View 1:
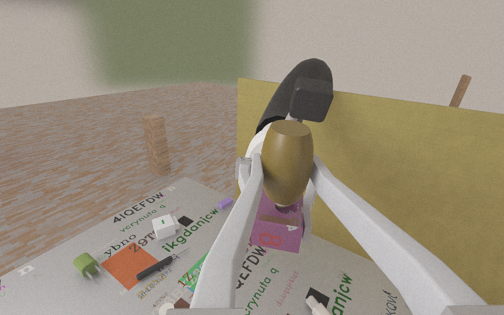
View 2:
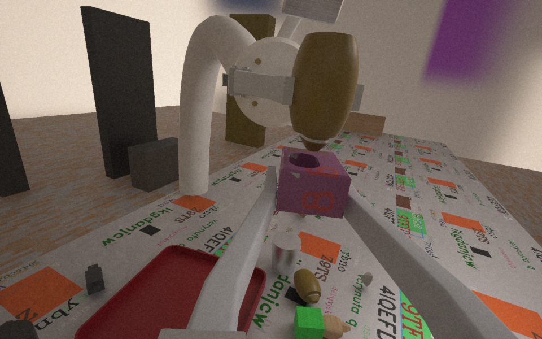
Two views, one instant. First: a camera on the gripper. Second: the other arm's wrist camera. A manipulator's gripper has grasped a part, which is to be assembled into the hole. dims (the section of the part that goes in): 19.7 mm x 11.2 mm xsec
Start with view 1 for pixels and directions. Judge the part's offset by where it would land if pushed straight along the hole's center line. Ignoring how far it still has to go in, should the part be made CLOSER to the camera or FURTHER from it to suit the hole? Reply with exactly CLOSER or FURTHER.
FURTHER
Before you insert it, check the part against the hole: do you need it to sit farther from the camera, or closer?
Farther
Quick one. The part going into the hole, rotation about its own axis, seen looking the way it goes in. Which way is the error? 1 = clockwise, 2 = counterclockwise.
2
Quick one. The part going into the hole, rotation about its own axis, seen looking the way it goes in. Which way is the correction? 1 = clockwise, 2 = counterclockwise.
1
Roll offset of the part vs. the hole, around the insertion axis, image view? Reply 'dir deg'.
ccw 14
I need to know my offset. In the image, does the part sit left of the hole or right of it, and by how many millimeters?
Left of it, 3.7 mm
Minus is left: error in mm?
-3.7 mm
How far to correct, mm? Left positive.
-3.7 mm
